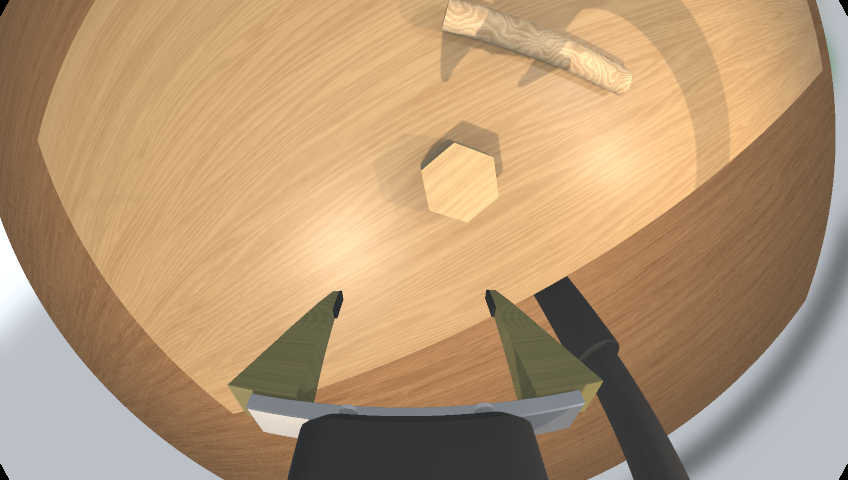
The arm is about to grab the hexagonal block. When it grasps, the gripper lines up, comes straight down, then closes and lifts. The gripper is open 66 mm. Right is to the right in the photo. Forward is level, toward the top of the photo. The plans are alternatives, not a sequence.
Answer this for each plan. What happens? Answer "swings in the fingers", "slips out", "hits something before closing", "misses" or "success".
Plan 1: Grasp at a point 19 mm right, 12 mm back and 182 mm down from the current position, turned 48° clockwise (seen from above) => slips out
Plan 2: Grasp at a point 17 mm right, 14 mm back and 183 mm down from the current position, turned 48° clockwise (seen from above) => slips out
